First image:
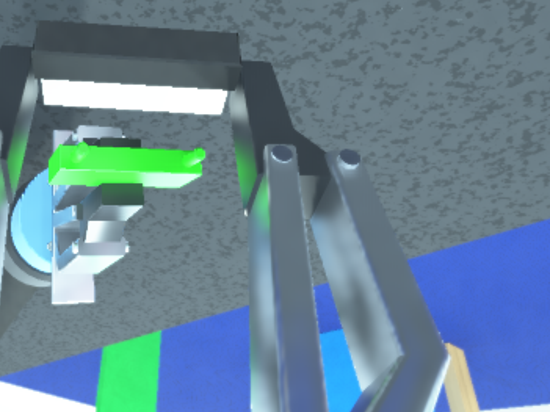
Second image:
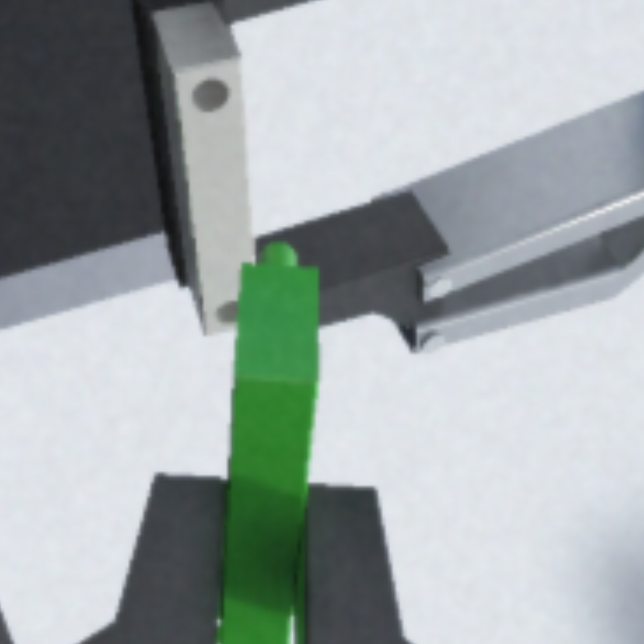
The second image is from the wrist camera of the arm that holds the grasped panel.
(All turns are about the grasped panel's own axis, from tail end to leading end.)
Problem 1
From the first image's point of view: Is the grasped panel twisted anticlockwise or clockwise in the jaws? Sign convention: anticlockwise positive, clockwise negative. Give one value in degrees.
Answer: 0
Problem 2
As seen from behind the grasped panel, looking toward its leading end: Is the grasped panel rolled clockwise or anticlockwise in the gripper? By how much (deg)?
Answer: 0°
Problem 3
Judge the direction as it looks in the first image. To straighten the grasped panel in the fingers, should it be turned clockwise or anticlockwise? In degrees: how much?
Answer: 0°
